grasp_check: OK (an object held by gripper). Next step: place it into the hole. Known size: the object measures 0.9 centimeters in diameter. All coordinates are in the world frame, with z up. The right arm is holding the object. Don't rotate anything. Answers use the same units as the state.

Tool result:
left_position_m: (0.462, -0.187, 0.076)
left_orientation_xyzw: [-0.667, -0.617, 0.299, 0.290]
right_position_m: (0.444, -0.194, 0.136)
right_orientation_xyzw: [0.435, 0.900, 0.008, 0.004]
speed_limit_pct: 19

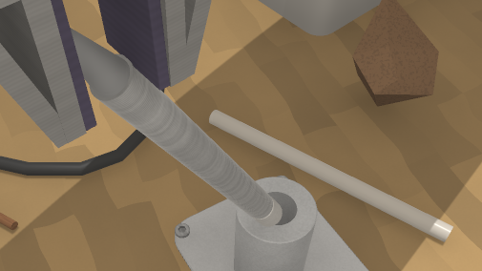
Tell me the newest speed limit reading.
19%
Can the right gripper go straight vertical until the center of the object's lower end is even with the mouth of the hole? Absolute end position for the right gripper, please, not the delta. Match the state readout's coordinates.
(0.444, -0.194, 0.132)
